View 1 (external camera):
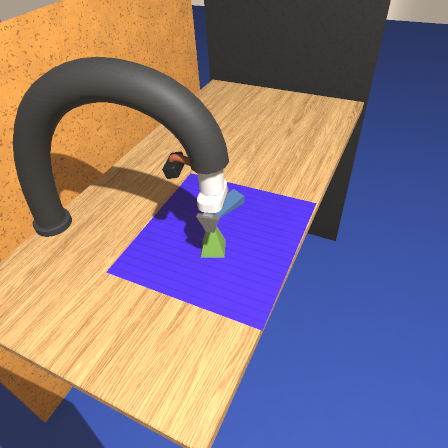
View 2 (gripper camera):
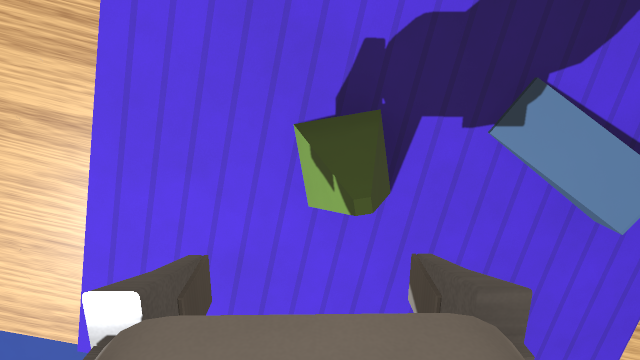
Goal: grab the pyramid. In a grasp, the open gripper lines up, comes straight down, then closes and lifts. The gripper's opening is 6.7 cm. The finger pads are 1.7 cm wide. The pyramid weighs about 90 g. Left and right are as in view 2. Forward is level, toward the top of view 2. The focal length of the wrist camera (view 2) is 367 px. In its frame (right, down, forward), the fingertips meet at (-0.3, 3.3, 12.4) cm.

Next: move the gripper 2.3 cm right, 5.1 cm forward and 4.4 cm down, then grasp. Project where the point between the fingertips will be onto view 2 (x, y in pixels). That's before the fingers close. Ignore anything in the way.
(365, 112)

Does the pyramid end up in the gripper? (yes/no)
no

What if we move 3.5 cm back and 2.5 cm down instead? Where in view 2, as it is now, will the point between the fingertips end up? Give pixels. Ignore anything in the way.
(311, 321)

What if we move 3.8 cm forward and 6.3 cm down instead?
(310, 136)
